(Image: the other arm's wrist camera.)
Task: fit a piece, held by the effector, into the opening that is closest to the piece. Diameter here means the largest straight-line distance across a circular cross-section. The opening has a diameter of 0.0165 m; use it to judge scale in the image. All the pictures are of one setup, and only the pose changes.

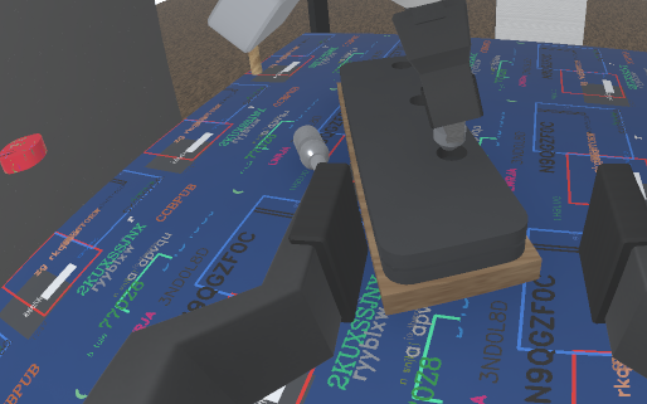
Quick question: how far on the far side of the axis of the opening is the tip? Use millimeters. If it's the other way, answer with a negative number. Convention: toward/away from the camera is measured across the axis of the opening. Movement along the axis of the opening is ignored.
0

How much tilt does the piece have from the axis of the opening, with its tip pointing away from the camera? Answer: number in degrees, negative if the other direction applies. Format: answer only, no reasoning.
5

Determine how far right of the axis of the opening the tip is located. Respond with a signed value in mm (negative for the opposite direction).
-2
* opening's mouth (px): [451, 152]
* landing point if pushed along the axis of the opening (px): [448, 152]

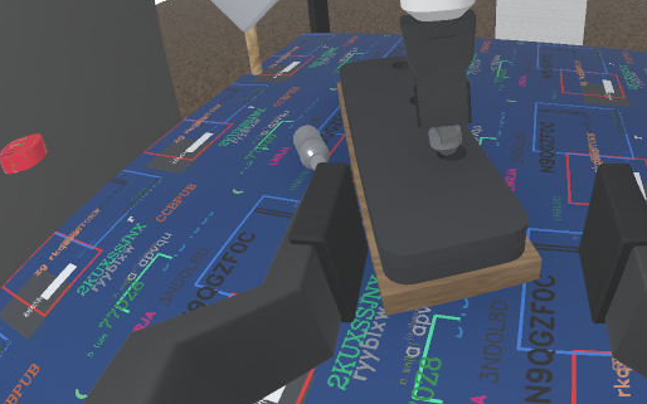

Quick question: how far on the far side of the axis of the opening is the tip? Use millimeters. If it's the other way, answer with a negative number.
-3

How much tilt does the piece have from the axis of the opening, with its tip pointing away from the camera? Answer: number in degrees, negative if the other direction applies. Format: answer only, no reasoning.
-2

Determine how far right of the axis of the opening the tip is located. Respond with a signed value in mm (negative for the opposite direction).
-2
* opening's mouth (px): [451, 152]
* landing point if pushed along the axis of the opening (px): [447, 155]

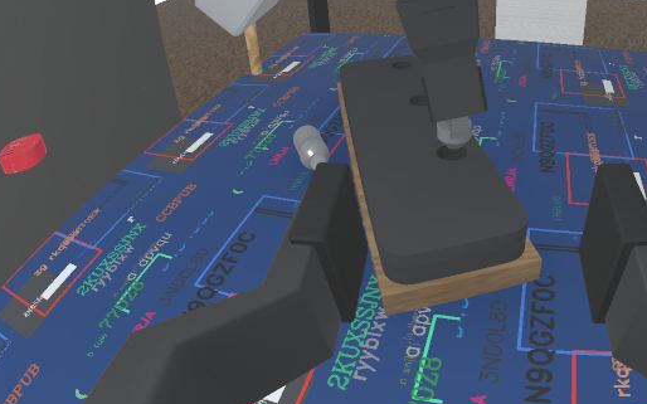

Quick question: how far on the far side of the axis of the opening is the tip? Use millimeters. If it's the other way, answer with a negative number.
-13

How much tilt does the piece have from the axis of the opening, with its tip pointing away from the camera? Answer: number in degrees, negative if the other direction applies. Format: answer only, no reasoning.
0

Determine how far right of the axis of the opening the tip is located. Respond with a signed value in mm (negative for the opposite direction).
1
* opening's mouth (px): [451, 152]
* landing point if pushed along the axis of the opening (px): [454, 166]

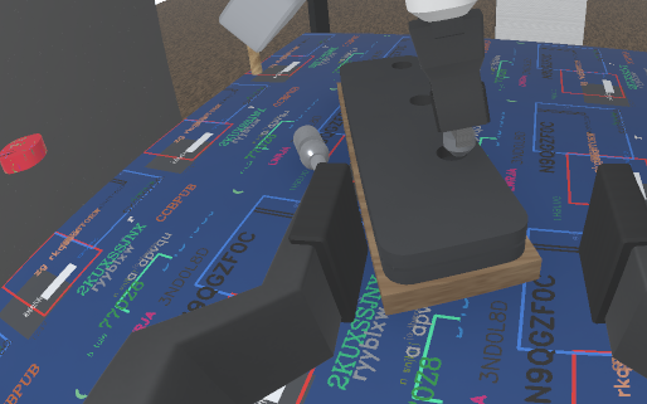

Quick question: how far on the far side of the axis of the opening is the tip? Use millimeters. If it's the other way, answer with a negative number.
-1

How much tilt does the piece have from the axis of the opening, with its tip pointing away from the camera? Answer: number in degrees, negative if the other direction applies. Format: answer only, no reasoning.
0

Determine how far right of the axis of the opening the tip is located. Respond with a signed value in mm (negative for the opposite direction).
4
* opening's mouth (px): [451, 152]
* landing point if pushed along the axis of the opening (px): [459, 153]

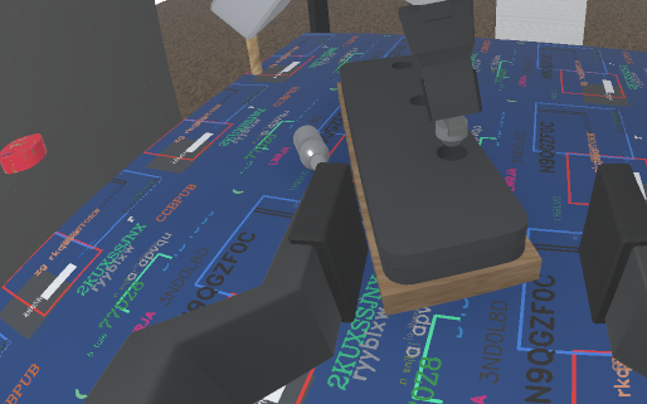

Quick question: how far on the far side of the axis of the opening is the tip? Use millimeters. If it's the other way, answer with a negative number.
0

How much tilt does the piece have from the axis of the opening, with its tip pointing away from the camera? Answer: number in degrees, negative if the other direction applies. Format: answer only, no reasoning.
0

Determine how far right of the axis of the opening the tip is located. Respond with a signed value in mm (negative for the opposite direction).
0
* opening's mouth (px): [451, 152]
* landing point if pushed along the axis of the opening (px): [451, 152]

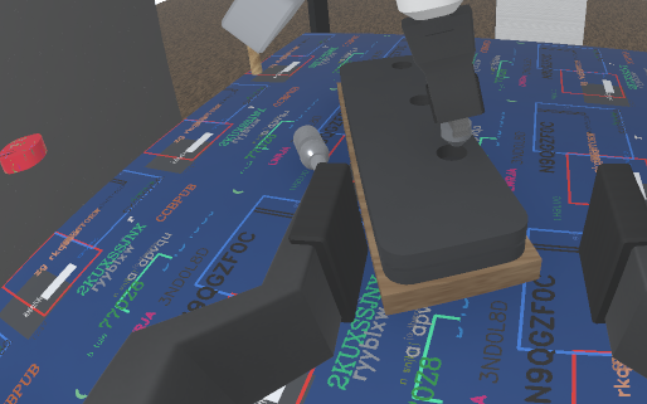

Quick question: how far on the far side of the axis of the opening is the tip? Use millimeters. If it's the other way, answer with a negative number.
9

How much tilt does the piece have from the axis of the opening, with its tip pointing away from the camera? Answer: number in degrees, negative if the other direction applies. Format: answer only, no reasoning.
1

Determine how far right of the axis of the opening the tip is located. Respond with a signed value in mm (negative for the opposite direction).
3
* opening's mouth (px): [451, 152]
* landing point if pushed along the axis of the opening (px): [456, 143]
